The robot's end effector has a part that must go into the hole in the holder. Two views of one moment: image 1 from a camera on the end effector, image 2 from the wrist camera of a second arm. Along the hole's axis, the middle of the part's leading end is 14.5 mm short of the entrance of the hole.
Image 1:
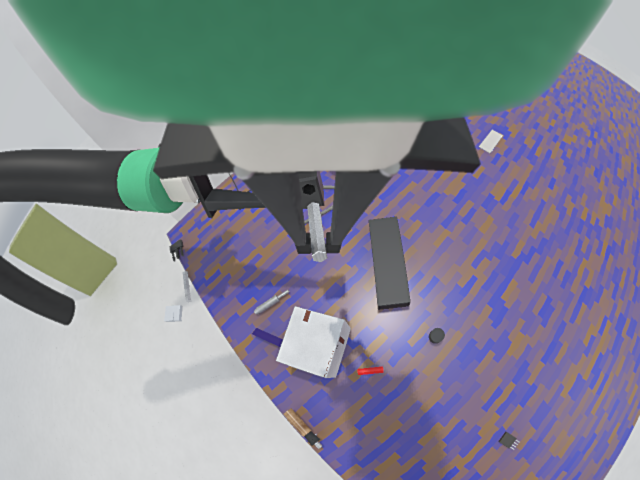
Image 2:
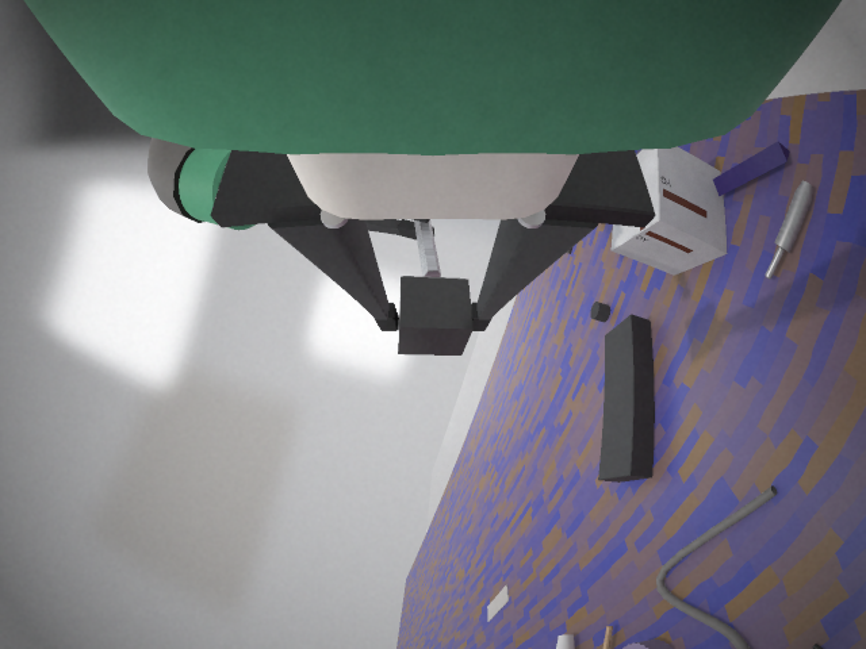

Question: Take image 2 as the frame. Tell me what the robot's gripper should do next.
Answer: Swing the part's tail end 5.9° right and 4.4° towards the camera, pivoting on its leading end. Move the part 6.2 mm left and 3.1 mm towards the camera. Then slide it straight in.
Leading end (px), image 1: (313,207)
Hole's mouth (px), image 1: (308,189)
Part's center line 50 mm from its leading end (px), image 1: (319,253)
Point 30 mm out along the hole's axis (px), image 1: (308,215)
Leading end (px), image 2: (432,276)
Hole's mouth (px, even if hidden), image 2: (420,296)
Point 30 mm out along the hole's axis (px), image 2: (419,250)
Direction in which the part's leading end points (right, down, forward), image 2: [0.13, 0.83, -0.55]
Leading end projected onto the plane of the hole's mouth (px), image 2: (432,299)
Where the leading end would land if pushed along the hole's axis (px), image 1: (313,195)

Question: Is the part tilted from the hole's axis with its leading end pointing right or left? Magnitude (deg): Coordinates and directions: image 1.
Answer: Left, 3.7°

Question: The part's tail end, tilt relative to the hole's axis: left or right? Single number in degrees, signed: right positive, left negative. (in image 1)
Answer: 3.7

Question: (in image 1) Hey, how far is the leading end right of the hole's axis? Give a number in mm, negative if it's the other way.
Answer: 3.8
